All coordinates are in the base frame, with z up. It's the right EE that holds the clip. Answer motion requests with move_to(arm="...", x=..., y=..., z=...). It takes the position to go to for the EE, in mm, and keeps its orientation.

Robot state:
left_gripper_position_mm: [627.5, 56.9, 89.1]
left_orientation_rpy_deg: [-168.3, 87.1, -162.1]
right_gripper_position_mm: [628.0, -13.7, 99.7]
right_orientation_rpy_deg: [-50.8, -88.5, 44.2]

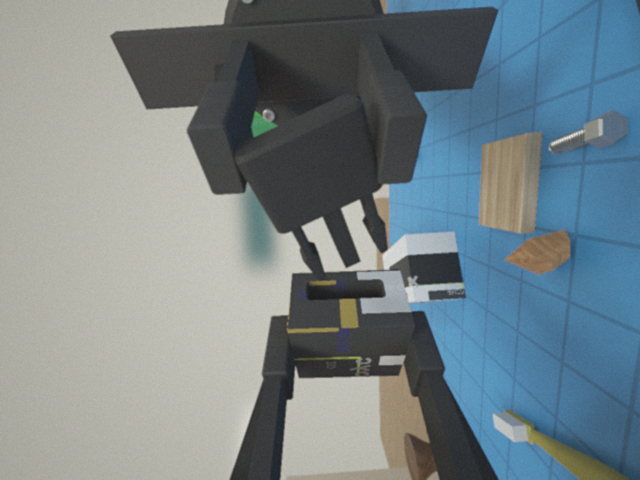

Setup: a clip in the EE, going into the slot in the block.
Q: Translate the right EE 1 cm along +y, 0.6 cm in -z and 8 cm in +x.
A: move_to(arm="right", x=708.0, y=-3.7, z=93.7)
